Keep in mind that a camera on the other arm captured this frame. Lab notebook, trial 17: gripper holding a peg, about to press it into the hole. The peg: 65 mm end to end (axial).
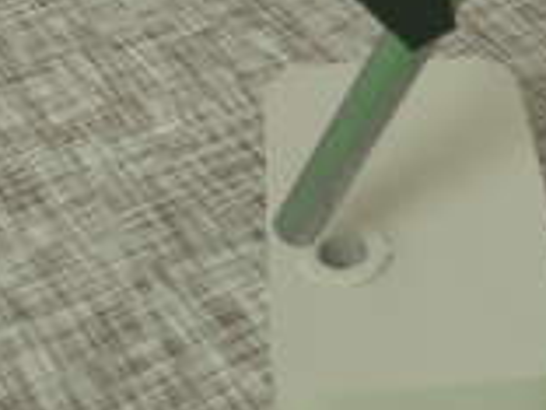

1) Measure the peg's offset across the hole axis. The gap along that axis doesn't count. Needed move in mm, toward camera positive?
-8.0 mm
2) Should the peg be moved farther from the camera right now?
Yes
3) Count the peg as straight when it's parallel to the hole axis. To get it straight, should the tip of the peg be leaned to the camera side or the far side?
Lean it 9° to the camera side.
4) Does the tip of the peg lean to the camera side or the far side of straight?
It leans to the far side, by 9°.
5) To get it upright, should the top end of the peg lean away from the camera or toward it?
away
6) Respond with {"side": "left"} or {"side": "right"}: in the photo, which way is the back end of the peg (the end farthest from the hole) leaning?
{"side": "right"}
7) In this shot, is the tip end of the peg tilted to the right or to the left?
It's tilted to the left.
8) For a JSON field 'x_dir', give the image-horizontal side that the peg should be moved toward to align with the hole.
right
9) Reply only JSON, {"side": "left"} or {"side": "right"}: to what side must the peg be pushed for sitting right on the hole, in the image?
{"side": "right"}
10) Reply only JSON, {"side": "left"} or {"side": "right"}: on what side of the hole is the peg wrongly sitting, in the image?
{"side": "left"}
